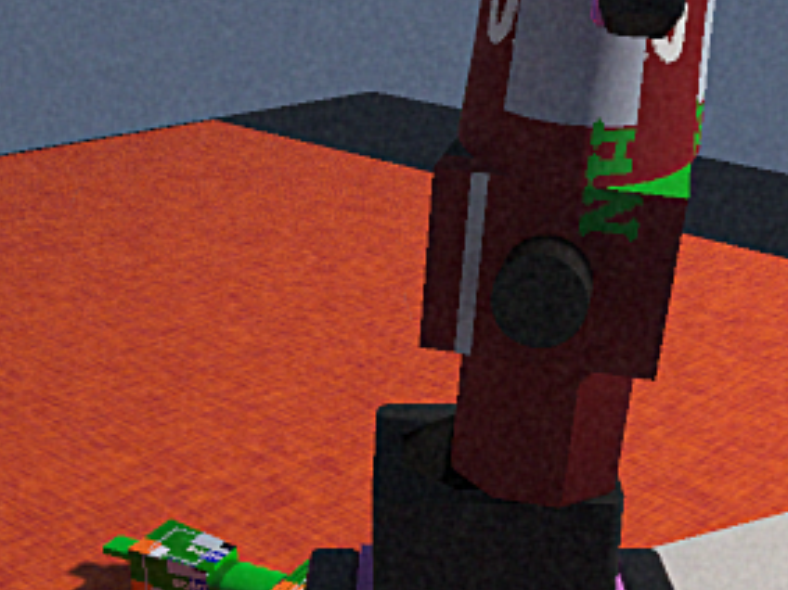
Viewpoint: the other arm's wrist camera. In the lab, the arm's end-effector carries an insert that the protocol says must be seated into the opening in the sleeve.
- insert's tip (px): [535, 467]
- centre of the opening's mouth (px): [492, 449]
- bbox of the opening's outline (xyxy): [402, 414, 584, 490]
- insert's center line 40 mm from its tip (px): [580, 130]
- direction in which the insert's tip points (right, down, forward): [-0.07, 0.86, 0.50]
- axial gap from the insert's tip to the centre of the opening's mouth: 0.8 mm
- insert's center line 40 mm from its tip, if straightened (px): [552, 127]
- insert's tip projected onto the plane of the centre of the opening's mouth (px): [534, 474]
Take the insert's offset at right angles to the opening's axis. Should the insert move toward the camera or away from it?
away
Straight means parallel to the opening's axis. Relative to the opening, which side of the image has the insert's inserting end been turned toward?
Left
